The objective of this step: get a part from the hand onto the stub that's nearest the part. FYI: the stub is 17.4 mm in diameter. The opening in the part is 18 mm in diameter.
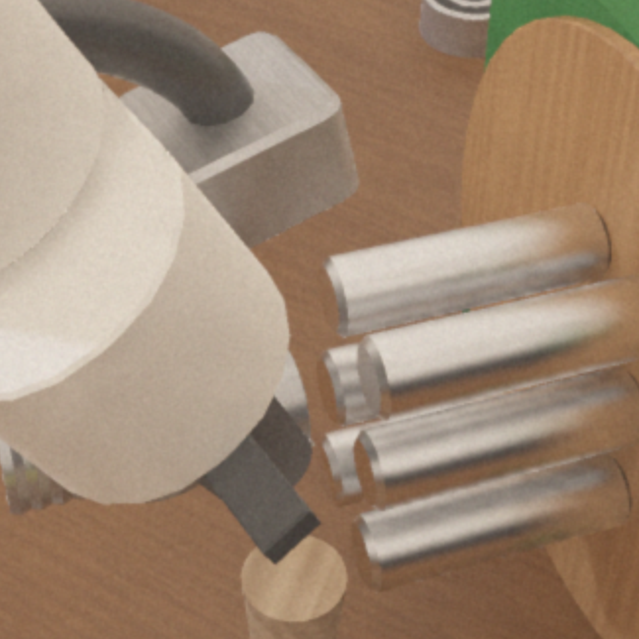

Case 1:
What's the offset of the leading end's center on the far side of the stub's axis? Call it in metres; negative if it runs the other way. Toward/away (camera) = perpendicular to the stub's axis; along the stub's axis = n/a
0.0001
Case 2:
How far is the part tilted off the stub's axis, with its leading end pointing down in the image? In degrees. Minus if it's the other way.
0.0
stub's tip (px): (326, 389)
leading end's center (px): (294, 397)
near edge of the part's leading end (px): (305, 394)
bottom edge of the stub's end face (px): (333, 421)
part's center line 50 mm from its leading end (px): (71, 449)
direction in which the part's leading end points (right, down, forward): [0.95, -0.18, 0.26]
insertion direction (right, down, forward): [0.95, -0.18, 0.26]
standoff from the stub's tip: 0.0074 m
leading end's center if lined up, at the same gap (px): (295, 397)
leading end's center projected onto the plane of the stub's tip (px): (326, 389)
